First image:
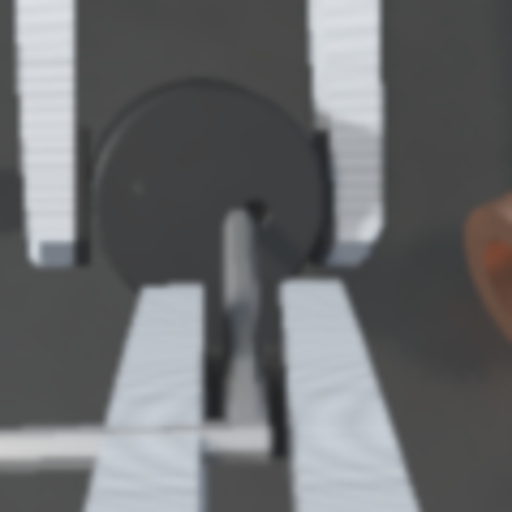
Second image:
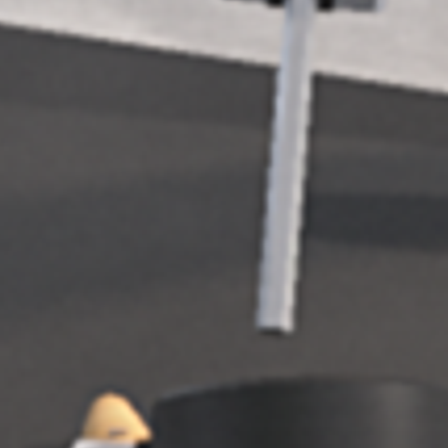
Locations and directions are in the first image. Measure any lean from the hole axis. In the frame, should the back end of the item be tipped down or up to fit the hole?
up
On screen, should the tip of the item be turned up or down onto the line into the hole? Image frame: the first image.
down
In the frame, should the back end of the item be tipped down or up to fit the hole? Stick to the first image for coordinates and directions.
up
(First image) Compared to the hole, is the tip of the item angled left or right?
Right.
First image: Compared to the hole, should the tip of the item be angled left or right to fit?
Left.
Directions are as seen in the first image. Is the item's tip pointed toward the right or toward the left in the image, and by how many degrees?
Toward the right, 6°
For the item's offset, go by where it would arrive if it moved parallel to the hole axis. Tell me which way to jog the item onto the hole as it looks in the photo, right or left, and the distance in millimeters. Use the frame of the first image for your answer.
Right, 2.9 millimeters
